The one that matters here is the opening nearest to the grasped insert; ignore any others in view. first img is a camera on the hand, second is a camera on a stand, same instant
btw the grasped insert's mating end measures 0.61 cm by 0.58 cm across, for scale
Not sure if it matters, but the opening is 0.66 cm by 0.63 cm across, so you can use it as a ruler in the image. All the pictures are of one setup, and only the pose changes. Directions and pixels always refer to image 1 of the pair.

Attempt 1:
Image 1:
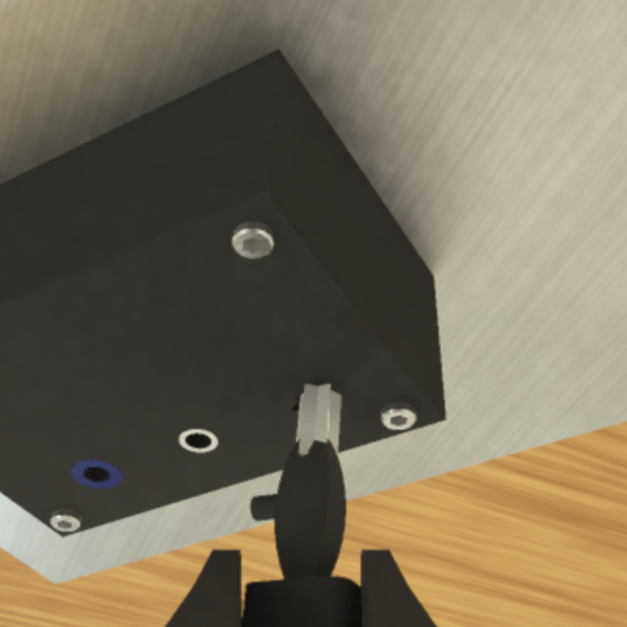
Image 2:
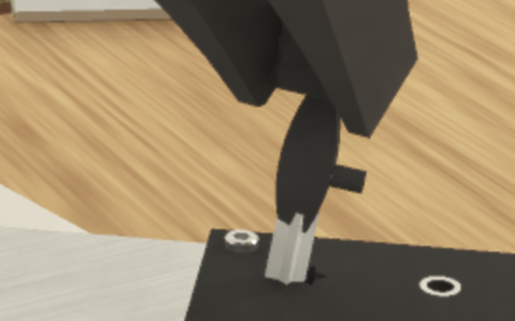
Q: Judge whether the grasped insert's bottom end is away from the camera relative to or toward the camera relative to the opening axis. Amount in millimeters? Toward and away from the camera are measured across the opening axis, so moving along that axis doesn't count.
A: toward, 3.9 mm
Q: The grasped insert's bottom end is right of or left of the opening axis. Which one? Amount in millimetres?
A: right, 1.4 mm
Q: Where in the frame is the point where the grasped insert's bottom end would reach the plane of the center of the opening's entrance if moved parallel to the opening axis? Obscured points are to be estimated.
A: (320, 387)

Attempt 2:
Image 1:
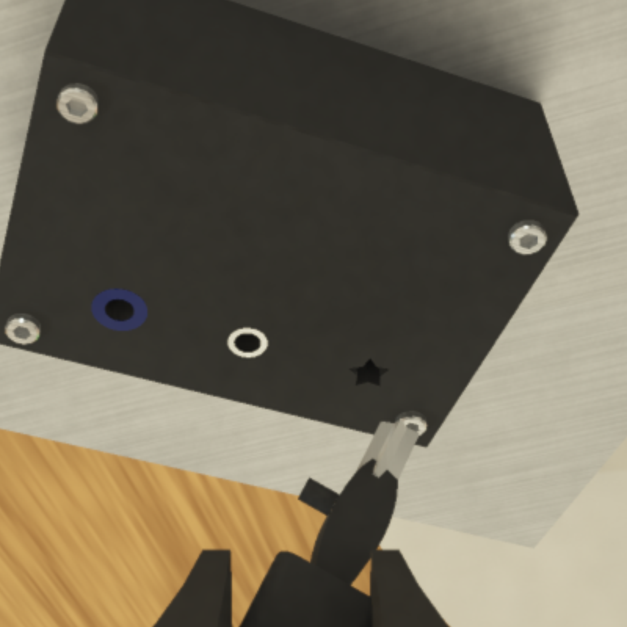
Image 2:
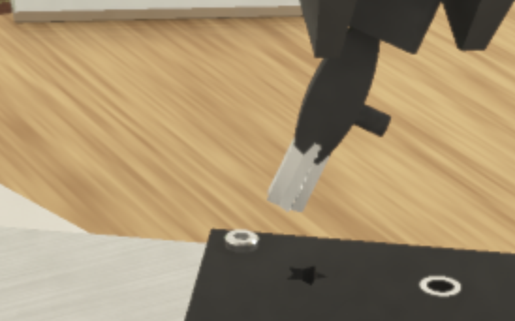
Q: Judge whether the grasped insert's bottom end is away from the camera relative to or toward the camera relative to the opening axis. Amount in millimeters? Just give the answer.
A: away, 0.8 mm
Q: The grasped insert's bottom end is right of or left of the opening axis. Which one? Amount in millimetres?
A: right, 4.1 mm
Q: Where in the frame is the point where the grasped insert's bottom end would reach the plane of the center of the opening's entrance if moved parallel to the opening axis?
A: (394, 375)

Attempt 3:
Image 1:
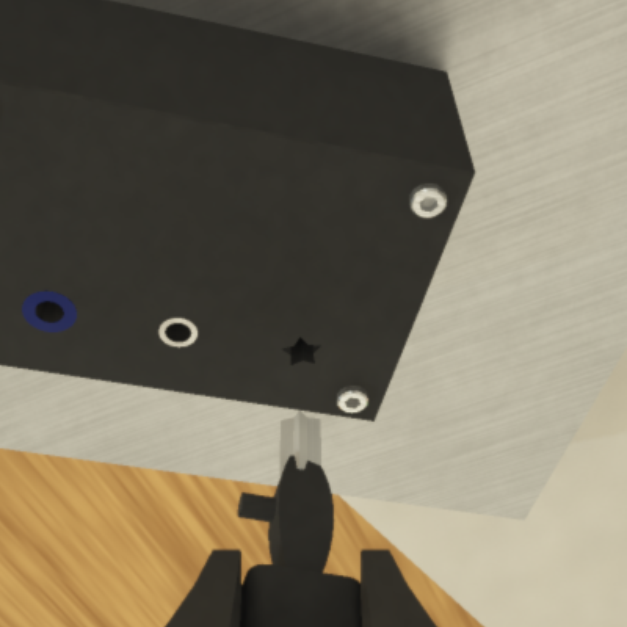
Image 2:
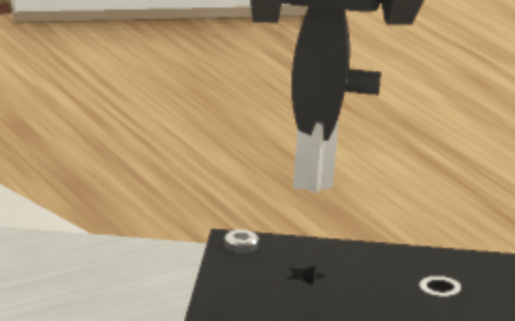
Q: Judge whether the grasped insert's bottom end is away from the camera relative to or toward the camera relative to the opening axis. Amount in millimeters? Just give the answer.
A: away, 2.0 mm
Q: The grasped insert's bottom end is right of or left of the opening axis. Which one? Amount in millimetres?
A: left, 0.5 mm
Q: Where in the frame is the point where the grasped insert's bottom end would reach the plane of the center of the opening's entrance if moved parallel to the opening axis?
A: (298, 361)
